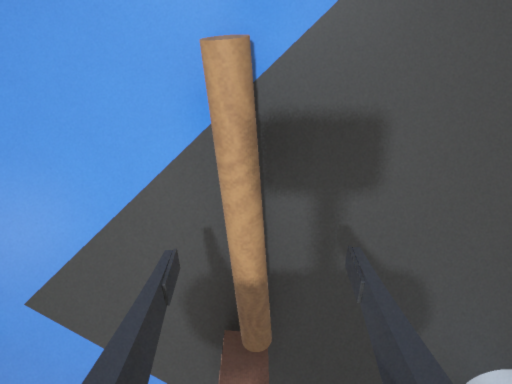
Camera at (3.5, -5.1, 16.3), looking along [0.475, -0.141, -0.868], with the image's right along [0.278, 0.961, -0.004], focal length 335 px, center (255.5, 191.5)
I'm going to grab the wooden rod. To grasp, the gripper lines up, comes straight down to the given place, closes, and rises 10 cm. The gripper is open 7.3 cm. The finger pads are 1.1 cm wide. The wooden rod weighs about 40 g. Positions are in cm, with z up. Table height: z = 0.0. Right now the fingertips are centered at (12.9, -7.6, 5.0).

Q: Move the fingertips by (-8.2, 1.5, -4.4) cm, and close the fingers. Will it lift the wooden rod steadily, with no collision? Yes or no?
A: Yes

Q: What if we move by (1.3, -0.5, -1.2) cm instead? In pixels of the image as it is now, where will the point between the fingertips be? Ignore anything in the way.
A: (259, 262)
